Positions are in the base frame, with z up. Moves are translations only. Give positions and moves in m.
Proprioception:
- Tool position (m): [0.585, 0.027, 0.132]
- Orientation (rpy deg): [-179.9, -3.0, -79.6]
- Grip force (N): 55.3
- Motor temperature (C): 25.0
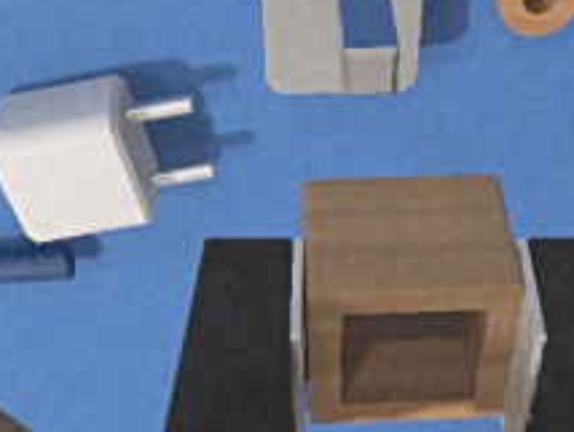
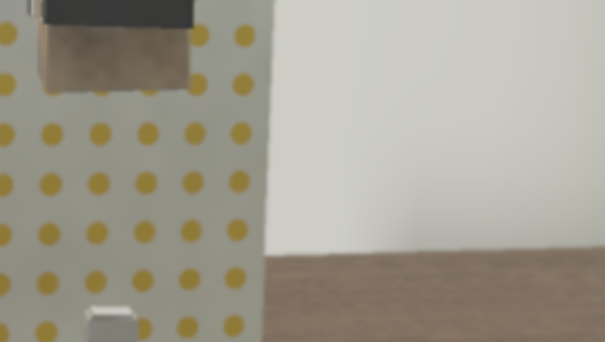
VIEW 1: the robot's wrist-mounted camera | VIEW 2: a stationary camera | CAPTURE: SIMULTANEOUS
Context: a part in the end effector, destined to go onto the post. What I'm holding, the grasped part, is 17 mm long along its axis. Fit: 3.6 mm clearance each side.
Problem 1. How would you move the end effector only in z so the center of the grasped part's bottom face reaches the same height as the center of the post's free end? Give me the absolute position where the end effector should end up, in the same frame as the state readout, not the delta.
[0.585, 0.027, 0.096]
